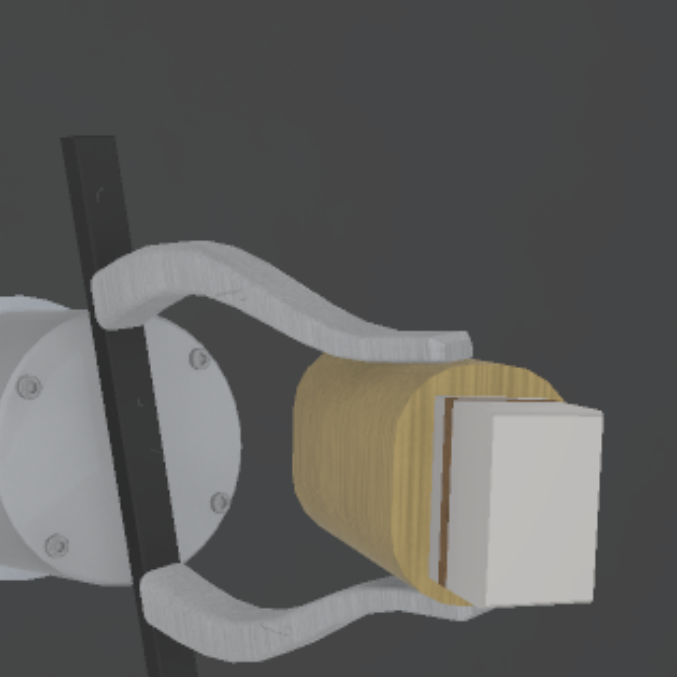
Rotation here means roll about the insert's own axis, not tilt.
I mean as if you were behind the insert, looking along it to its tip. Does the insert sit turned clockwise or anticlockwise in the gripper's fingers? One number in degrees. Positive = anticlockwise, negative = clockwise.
9
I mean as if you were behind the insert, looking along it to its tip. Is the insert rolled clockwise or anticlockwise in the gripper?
Anticlockwise
